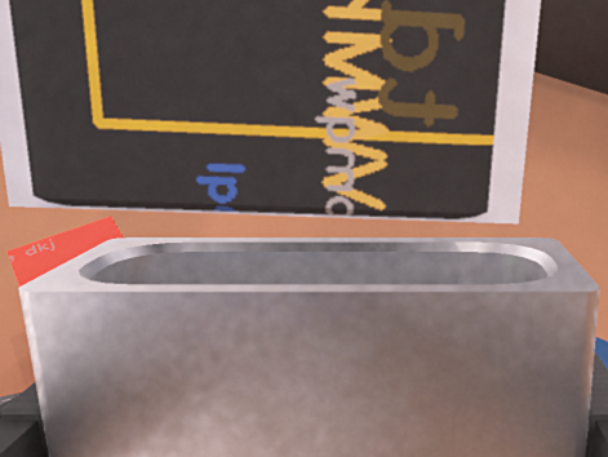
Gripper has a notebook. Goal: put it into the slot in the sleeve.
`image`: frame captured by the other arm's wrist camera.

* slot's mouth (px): x=322, y=260
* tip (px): x=274, y=201
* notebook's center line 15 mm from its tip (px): x=273, y=73
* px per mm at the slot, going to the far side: 1.9
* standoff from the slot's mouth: 9 mm
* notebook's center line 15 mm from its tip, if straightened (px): x=267, y=73
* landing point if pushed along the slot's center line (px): x=279, y=270
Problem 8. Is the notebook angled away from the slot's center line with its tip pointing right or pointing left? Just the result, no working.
left
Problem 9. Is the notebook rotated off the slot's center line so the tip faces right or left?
left
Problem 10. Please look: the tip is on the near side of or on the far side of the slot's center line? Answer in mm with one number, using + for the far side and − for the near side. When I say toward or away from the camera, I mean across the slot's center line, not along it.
-4
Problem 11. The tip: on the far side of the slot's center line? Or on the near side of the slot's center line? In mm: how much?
4 mm to the near side
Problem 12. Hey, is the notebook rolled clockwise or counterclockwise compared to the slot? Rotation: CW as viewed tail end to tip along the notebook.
counterclockwise
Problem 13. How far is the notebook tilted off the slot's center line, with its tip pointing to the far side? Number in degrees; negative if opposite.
+1.1
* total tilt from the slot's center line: 2.9 degrees
